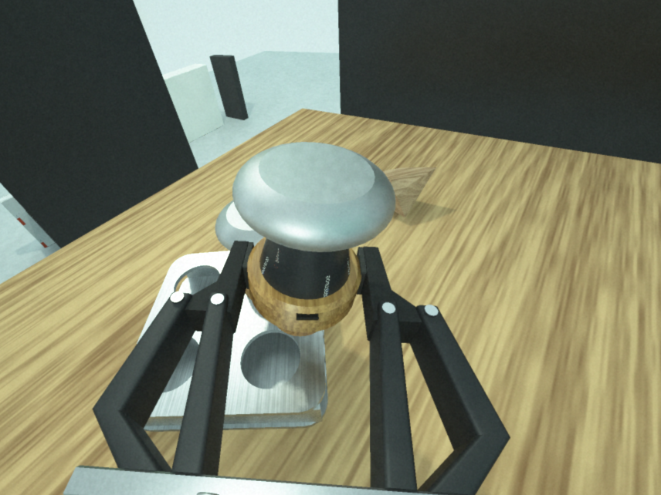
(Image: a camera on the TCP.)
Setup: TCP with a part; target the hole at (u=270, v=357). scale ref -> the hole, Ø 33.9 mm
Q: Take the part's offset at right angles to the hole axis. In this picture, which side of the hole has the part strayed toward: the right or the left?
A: It has strayed toward the right.
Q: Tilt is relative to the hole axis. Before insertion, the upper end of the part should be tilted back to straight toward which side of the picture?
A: Left
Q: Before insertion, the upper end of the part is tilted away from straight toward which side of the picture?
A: Right
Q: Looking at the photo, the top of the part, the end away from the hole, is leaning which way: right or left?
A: right
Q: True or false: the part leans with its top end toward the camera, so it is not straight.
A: True
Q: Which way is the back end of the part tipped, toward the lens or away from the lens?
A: Toward the lens
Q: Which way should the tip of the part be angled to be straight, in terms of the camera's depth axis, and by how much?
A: Toward the camera, 4.1°
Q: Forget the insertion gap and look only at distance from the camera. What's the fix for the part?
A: Move it toward the camera.
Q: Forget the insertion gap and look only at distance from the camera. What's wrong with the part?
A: Too far from the camera.
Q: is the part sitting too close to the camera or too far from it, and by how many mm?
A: too far from the camera, 3.6 mm
